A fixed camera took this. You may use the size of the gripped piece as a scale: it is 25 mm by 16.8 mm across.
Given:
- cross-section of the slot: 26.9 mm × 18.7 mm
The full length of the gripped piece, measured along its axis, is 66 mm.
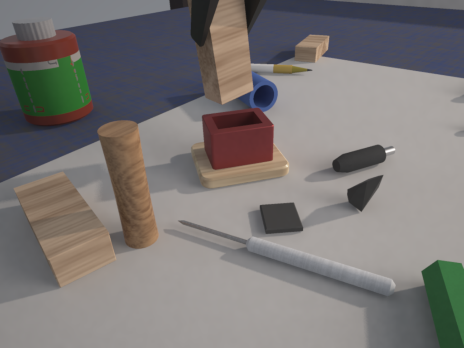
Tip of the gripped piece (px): x=229, y=94
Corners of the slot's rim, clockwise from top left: x=211, y=116, x=253, y=111, x=262, y=123, x=218, y=129
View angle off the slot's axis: 66.1 degrees
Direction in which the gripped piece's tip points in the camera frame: [0.13, 0.81, 0.58]
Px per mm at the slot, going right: 1.7
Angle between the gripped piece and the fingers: 28.3 degrees
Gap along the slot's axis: 10.1 mm
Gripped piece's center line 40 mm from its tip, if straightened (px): x=226, y=26
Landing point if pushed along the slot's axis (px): x=230, y=109
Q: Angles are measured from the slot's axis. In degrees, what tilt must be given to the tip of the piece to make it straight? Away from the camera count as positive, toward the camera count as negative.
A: -3.2°
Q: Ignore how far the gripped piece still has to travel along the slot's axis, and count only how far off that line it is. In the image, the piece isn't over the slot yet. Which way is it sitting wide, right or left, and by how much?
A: Left, 3.8 mm
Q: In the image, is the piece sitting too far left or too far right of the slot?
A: Left
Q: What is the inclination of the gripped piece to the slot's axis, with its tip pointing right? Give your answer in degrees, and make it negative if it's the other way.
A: +5.6
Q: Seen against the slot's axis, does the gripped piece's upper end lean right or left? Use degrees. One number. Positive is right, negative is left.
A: -5.6
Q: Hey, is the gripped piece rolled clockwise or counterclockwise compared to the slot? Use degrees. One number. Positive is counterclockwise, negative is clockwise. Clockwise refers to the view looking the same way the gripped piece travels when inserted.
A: +24.8
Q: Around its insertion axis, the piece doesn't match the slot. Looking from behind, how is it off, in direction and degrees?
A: Counter-clockwise by 24.8°
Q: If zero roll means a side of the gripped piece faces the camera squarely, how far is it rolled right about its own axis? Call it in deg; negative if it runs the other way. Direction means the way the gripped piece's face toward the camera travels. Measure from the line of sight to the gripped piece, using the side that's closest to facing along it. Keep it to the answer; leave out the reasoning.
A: +35.8
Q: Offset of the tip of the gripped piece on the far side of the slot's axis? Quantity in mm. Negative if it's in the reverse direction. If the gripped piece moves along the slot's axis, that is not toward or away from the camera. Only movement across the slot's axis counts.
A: +16.1
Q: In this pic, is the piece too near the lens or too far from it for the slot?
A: Too far
